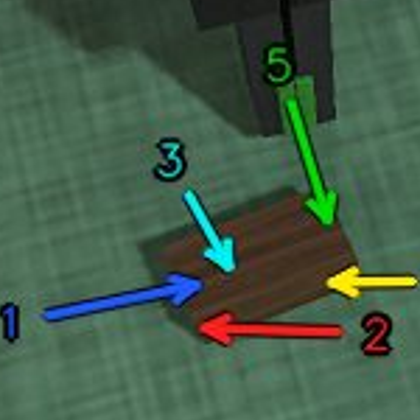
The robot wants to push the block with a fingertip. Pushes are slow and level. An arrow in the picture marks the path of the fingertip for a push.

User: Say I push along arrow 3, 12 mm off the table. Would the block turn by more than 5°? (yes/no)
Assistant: yes

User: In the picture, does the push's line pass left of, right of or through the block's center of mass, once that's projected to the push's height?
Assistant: Left of it

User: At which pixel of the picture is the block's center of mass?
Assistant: [263, 266]

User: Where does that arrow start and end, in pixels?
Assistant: From [188, 195] to [228, 266]
